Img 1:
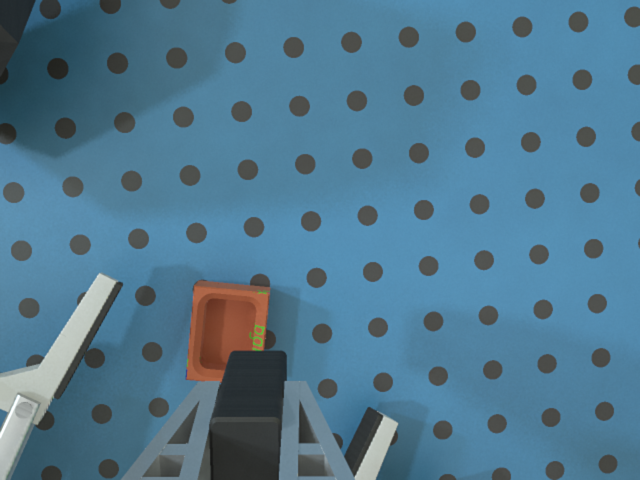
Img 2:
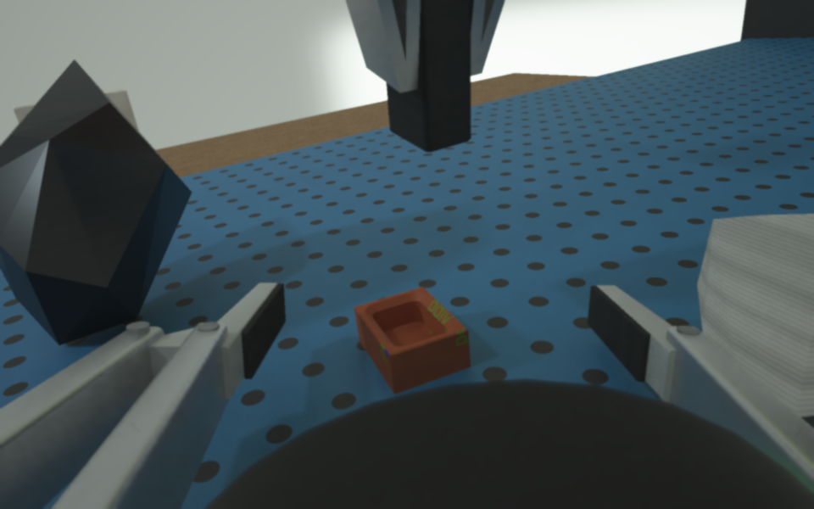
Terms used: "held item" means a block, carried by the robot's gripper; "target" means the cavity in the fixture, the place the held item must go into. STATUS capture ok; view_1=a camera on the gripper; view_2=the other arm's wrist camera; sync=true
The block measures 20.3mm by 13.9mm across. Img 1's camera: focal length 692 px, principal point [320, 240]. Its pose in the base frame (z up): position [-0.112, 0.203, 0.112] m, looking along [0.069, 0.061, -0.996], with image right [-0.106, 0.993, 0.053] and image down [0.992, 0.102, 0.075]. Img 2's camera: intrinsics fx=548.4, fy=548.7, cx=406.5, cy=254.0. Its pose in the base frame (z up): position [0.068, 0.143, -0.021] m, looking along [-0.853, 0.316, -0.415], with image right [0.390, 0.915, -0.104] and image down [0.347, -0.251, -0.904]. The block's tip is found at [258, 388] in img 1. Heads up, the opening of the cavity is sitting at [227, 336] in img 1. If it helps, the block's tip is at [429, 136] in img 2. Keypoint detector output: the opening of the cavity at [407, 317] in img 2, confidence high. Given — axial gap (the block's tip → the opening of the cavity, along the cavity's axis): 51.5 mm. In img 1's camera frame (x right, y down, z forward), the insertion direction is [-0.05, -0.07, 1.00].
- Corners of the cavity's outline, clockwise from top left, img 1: [204, 298], [257, 303], [249, 374], [197, 369]
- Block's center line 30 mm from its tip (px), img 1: [248, 451]
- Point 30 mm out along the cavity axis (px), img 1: [218, 360]
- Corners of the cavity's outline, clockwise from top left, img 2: [368, 308], [417, 293], [450, 326], [396, 344]
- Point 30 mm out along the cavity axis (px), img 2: [396, 222]
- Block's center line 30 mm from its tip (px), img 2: [423, 12]
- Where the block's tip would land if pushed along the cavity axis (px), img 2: [444, 306]
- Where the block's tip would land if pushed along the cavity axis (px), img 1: [264, 341]
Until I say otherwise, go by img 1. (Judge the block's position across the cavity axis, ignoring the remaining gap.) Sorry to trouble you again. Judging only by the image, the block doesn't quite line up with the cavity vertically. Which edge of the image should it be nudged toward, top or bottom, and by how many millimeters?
Top, 1.8 mm
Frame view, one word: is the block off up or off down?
down
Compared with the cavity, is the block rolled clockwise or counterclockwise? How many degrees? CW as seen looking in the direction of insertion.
Counterclockwise, 6°
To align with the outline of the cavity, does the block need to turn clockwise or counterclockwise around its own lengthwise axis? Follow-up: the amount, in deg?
Clockwise, 6°
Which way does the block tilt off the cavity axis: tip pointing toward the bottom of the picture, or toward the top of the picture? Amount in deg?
Up, 8°
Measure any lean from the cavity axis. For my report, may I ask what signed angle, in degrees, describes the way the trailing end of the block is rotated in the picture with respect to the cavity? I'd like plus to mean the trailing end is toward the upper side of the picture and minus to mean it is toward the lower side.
-8°
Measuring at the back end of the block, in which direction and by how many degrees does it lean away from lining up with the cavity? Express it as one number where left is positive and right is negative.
+2°
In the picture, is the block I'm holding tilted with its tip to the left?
No
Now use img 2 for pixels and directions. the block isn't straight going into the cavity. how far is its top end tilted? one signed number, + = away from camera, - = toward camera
-8°
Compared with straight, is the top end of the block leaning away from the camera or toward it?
Toward
